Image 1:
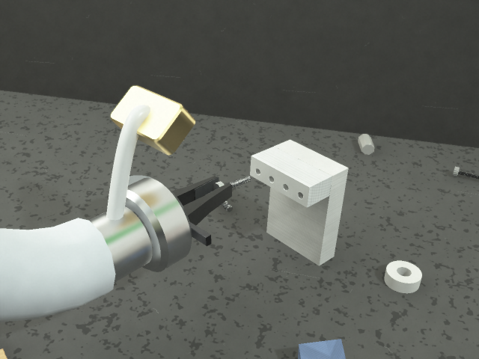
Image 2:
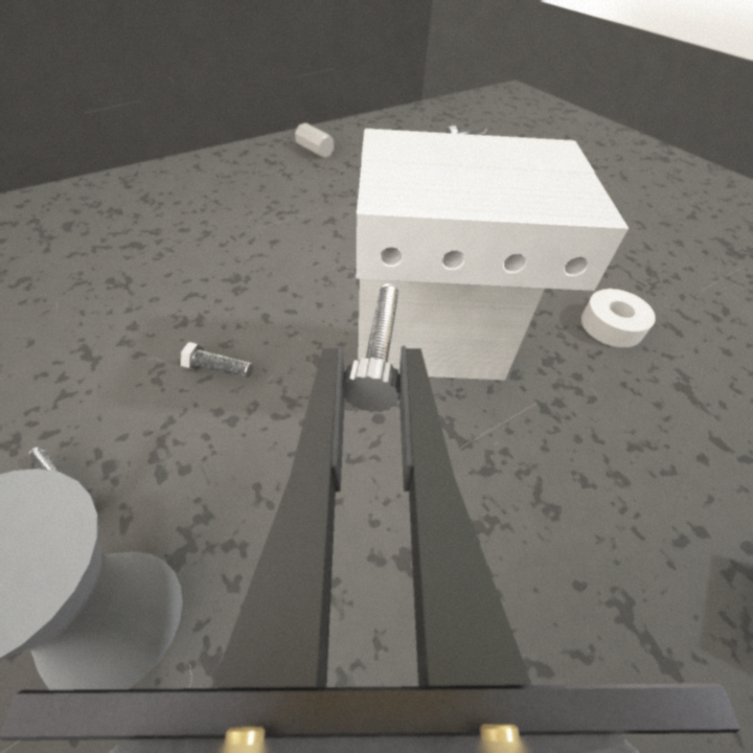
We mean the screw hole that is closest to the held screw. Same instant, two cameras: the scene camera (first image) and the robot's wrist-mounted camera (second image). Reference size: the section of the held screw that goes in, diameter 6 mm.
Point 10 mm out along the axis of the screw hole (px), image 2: (391, 277)
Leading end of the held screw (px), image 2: (389, 291)
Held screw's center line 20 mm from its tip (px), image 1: (233, 184)
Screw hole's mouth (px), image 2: (391, 257)
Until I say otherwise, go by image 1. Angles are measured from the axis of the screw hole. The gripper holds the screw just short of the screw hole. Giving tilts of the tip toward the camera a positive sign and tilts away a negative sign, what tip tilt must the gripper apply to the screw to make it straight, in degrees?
-5°
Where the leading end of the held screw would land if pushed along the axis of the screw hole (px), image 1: (257, 175)
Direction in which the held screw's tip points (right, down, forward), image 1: [0.80, -0.28, 0.53]
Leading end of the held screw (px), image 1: (249, 178)
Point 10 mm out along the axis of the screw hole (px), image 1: (250, 175)
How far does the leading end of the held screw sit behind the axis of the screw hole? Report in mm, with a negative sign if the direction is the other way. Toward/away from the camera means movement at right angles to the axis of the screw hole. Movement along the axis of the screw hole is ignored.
2.9
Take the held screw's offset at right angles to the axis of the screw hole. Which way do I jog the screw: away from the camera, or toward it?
toward
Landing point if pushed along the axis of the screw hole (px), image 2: (389, 268)
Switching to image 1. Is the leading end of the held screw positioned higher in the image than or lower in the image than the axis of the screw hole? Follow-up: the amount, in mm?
Lower, 3.0 mm
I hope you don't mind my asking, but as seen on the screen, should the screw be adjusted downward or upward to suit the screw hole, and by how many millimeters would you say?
Upward, 3.0 mm
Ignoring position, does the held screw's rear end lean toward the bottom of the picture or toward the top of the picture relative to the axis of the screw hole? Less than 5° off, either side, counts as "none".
none
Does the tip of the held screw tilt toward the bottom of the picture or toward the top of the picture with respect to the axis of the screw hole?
Down
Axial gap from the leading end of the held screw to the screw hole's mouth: 11.3 mm
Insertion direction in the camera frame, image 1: [0.73, -0.32, 0.61]
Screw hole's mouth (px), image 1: (257, 171)
